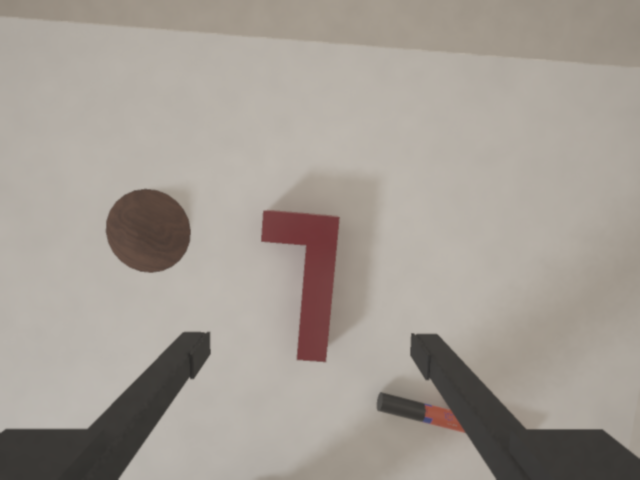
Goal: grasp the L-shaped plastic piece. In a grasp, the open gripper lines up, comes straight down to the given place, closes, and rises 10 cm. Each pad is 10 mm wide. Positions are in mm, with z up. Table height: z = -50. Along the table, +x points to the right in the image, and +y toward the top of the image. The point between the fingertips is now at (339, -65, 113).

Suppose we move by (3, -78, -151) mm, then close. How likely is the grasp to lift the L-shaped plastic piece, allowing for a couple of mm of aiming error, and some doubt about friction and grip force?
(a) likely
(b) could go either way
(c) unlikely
b

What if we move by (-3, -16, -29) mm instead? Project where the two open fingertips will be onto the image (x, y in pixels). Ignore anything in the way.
(222, 349) and (386, 350)

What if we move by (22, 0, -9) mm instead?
(268, 333) and (454, 334)
